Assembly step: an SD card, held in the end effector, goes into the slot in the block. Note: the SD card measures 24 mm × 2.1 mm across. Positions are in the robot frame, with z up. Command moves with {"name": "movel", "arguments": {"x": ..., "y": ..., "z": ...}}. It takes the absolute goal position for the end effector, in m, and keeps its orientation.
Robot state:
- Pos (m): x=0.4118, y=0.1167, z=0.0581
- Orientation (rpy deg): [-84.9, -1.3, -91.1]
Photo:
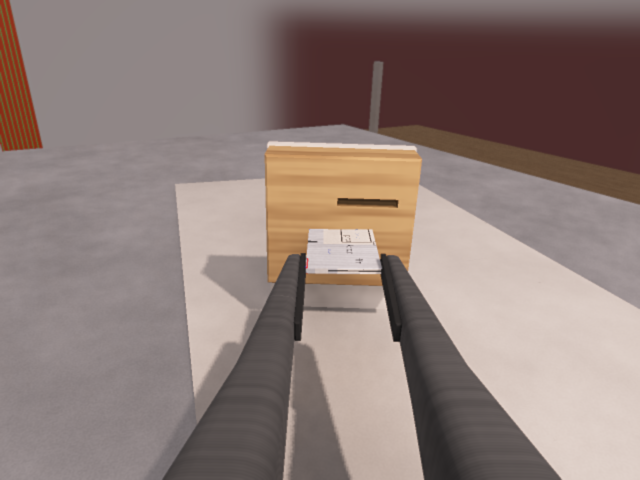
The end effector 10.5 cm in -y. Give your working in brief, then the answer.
Now at x=0.4118, y=0.1167, z=0.0581
Move by x=0.0000, y=-0.1050, z=0.0000
x: 0.4118 + 0.0000 = 0.4118
y: 0.1167 - 0.1050 = 0.0117
z: 0.0581 + 0.0000 = 0.0581
Answer: {"name": "movel", "arguments": {"x": 0.4118, "y": 0.0117, "z": 0.0581}}
